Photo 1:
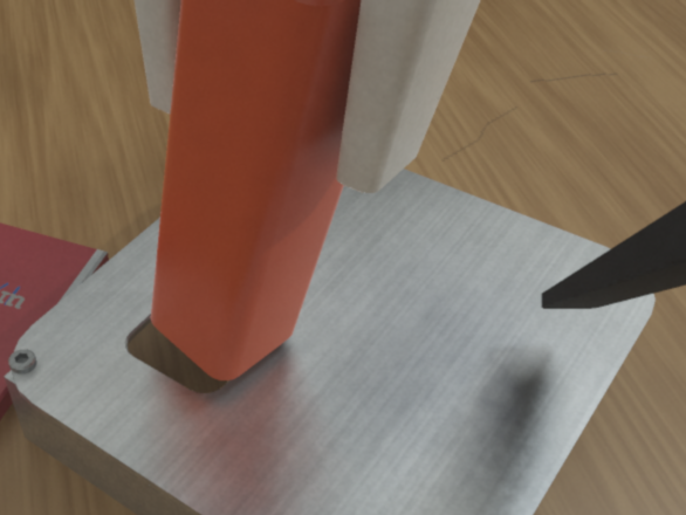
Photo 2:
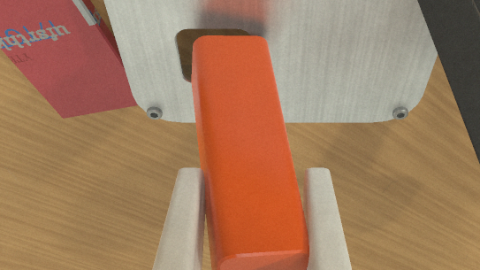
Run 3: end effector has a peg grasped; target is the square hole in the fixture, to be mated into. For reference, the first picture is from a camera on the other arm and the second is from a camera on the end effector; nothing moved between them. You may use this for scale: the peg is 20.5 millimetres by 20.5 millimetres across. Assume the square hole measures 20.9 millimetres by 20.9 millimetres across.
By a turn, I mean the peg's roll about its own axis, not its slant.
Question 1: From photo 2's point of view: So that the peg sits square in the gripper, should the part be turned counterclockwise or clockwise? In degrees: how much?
Counterclockwise, 8 degrees
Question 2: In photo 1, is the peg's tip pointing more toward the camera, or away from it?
Away
